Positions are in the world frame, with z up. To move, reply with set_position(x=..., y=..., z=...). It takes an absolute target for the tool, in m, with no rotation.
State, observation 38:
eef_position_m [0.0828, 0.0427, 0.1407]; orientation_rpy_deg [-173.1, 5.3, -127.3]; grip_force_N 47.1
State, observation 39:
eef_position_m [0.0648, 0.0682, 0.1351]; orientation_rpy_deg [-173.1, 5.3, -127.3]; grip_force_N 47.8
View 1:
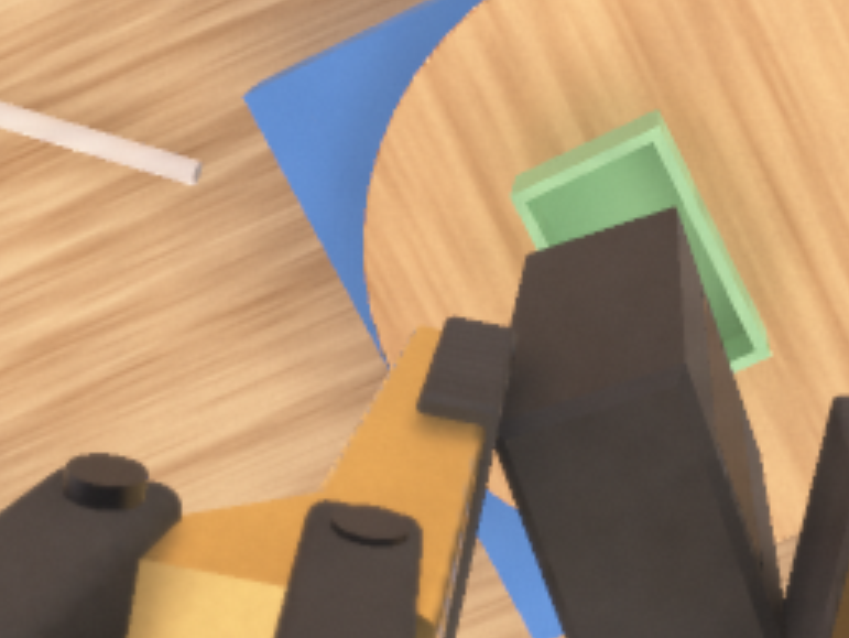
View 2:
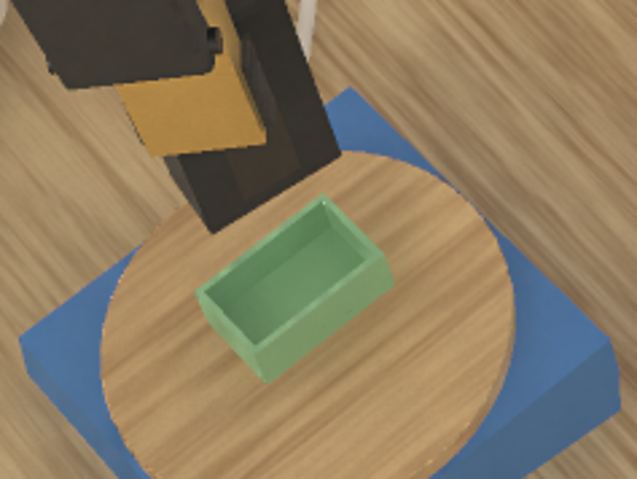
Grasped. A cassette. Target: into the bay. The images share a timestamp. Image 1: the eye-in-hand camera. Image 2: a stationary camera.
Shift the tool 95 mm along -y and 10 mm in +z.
set_position(x=0.0648, y=-0.0268, z=0.1451)

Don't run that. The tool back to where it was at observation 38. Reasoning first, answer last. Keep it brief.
Now at [0.0648, 0.0682, 0.1351]
Move by [0.0180, -0.0255, 0.0056]
x: 0.0648 + 0.0180 = 0.0828
y: 0.0682 - 0.0255 = 0.0427
z: 0.1351 + 0.0056 = 0.1407
Answer: set_position(x=0.0828, y=0.0427, z=0.1407)
